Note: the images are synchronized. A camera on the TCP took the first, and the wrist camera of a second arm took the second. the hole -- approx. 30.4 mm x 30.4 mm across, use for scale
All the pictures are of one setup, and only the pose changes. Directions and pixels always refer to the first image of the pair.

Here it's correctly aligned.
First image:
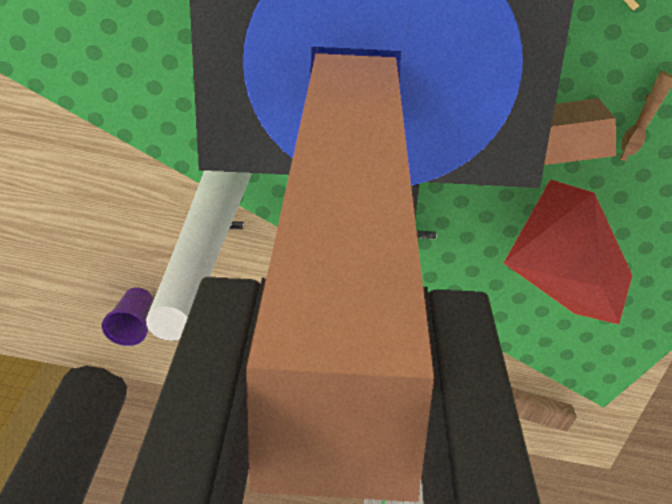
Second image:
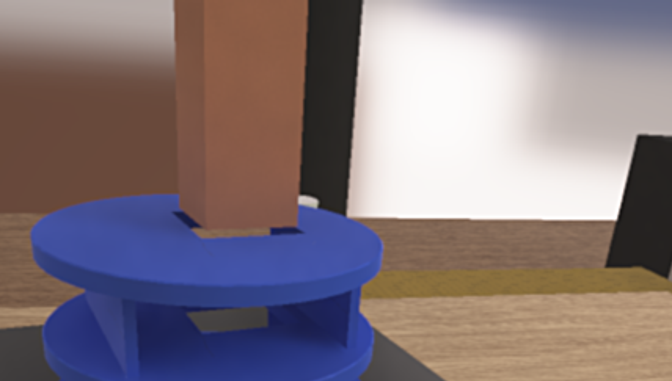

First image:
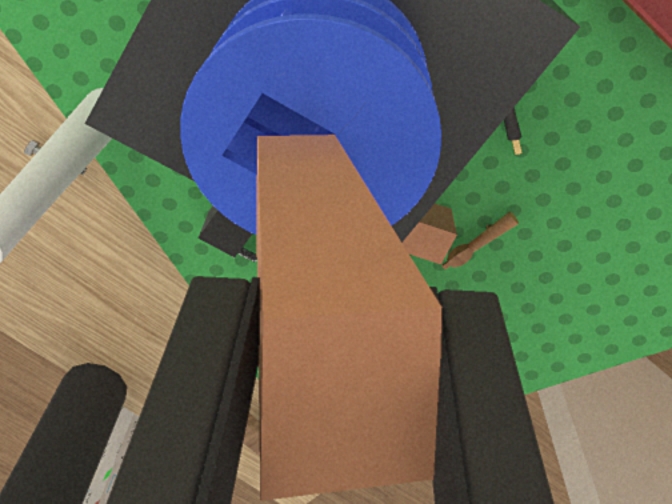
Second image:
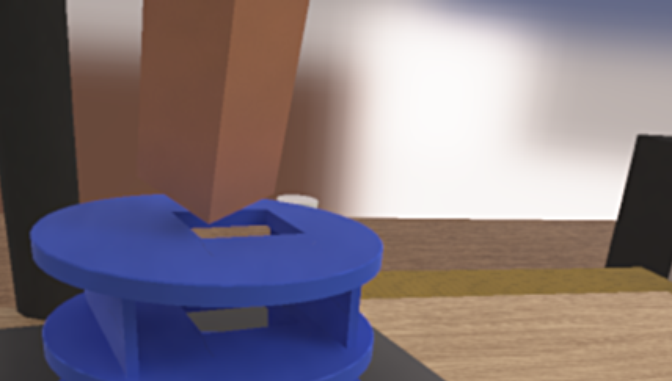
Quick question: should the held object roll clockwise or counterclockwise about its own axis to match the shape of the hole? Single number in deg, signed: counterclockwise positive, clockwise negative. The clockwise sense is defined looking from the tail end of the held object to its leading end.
-30
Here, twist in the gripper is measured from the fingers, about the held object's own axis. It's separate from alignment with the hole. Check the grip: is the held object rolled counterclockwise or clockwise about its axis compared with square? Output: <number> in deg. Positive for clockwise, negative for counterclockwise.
-2
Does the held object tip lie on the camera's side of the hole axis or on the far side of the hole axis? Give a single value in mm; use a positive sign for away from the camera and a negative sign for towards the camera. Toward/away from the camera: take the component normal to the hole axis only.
3
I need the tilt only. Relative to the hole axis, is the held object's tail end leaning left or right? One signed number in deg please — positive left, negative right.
-7
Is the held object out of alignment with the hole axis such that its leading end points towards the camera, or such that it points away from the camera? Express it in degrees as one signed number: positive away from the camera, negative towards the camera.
20
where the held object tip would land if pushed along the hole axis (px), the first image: (299,156)

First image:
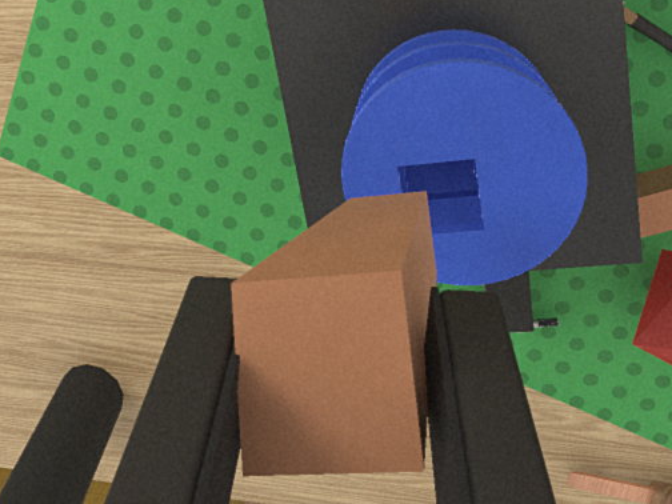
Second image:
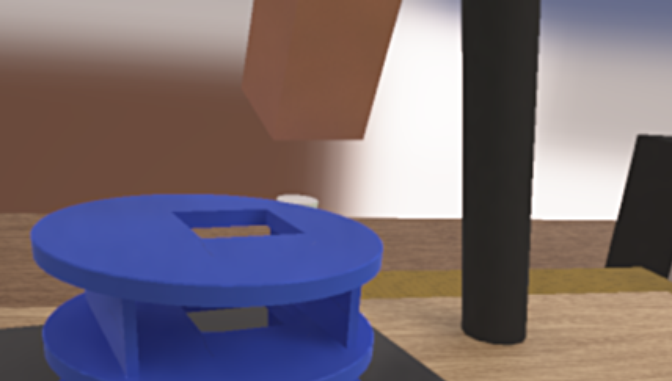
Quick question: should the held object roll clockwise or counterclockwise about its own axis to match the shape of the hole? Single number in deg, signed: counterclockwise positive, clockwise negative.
0
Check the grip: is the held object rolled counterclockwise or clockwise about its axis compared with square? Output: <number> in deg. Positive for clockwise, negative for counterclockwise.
-9
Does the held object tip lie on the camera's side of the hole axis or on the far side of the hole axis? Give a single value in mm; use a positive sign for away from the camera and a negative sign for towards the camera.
-3
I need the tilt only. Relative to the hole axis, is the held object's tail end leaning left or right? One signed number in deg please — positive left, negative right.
3
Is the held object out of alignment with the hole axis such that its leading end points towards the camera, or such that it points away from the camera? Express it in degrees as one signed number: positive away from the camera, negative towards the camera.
22
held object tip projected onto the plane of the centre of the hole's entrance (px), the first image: (396,190)
